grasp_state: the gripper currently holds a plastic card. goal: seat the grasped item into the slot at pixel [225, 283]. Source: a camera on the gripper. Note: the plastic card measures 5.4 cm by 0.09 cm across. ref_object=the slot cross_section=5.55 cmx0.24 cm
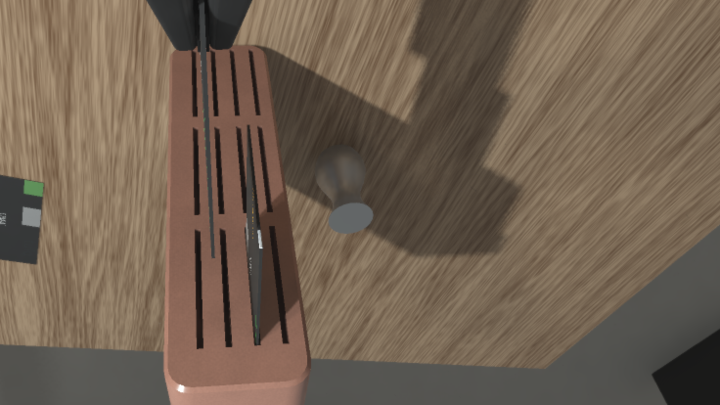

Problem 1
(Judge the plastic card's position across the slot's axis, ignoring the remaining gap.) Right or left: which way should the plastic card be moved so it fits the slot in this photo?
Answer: right
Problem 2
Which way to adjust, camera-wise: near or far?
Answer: Far.
